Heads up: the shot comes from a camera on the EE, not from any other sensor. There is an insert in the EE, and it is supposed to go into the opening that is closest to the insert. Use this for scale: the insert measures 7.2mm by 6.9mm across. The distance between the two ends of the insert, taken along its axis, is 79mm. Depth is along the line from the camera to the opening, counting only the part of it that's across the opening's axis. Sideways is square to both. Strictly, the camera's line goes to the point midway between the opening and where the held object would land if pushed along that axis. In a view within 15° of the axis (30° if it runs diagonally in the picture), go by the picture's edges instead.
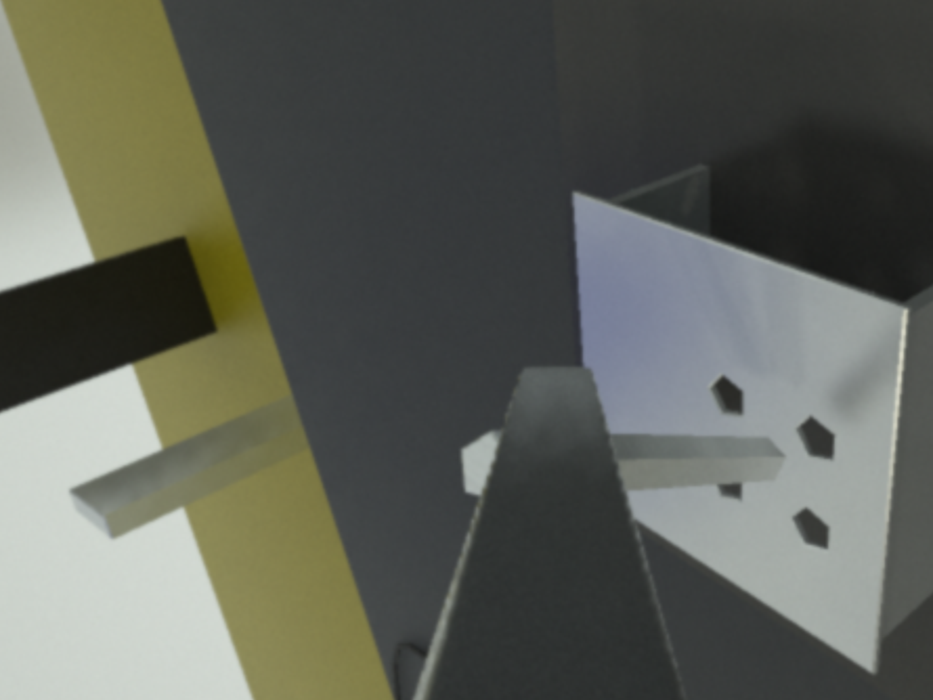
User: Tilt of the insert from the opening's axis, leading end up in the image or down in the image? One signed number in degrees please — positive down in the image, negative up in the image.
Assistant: 11
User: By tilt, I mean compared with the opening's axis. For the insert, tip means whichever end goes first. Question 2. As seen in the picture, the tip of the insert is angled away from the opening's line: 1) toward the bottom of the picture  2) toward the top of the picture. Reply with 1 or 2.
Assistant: 1
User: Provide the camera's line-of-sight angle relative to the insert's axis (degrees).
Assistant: 21°
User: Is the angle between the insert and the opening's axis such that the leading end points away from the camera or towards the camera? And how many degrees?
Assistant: away, 32°
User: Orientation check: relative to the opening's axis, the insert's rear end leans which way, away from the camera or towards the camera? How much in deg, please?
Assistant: towards, 32°
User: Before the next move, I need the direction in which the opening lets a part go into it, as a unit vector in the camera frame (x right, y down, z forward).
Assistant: [0.75, -0.31, 0.58]
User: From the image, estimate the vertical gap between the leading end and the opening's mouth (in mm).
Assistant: 11 mm
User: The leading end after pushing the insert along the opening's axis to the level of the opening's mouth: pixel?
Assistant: [804, 433]
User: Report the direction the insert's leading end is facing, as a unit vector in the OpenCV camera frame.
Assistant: [0.53, 0.15, 0.83]
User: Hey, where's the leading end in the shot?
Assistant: [765, 459]
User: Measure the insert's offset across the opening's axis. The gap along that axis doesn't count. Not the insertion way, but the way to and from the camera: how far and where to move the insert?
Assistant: 1 mm closer to the camera
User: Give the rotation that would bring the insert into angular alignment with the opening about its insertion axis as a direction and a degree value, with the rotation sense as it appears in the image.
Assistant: anticlockwise 7 deg
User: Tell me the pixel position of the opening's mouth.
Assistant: [815, 439]
